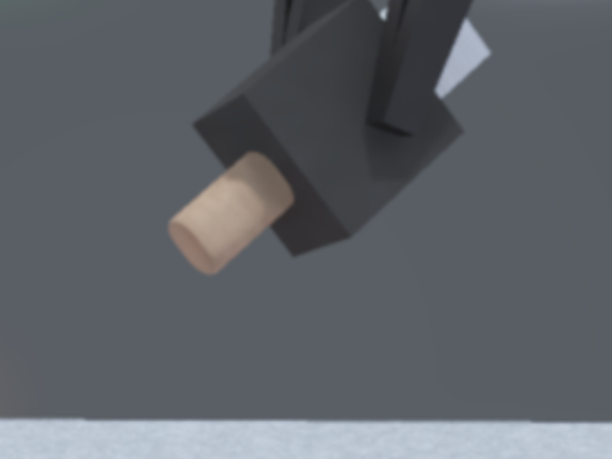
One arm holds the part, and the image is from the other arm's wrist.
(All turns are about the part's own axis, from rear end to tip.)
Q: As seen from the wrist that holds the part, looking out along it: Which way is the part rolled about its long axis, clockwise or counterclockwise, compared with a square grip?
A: clockwise
